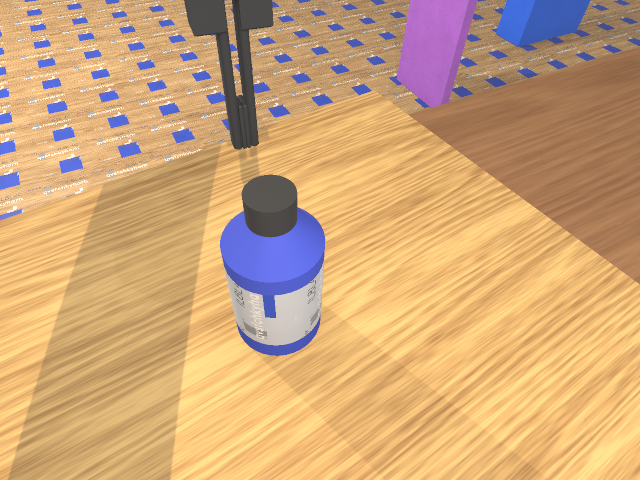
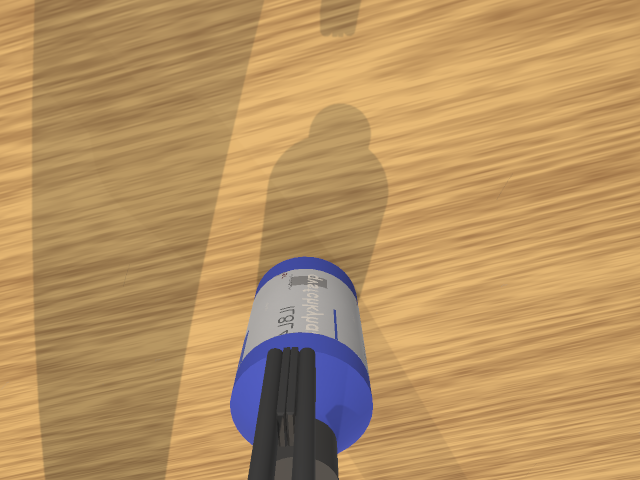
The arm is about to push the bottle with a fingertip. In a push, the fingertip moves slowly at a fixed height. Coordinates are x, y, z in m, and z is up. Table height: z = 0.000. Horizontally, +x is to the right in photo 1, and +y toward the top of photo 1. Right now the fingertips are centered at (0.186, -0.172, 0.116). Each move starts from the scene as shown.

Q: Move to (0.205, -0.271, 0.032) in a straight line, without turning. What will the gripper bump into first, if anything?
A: The bottle

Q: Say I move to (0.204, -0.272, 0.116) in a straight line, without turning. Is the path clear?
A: No

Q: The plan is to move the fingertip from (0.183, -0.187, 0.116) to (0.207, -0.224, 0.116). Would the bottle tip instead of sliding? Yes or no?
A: Yes

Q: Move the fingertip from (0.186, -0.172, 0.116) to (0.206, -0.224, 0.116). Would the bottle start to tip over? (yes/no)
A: yes

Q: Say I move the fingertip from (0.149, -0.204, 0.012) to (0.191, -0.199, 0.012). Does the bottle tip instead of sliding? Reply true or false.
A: false

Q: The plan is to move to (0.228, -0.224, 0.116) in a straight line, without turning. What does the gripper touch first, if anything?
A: The bottle
